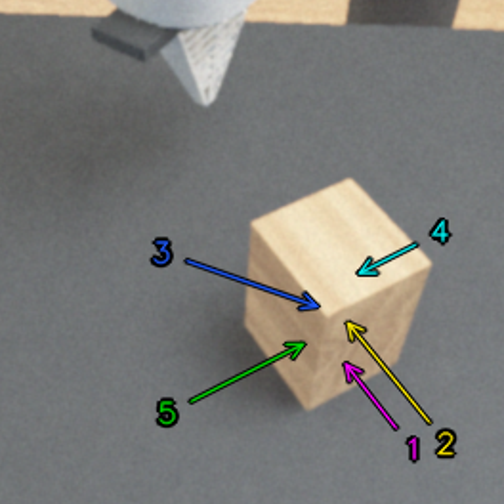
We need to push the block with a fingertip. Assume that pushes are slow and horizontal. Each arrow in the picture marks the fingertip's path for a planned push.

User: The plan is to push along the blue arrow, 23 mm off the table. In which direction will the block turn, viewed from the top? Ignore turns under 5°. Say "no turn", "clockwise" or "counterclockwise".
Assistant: counterclockwise
